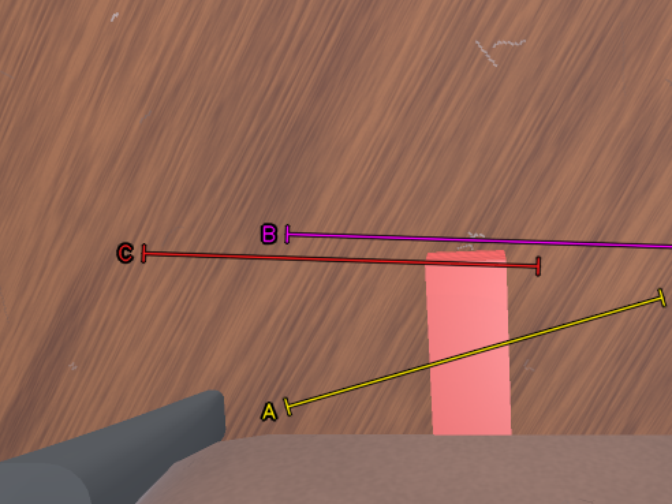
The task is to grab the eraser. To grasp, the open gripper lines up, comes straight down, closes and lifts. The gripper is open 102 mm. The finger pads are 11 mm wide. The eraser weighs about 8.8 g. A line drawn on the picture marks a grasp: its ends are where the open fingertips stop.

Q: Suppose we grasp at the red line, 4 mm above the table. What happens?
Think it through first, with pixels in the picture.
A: Open fingertips: (143, 253) and (538, 266)
Way in: clear.
The fingers overlap it by 7 mm from their tips.
They only catch its edge, so the first finger pushes it aside.
Answer: A finger catches its edge, and pushes it aside.
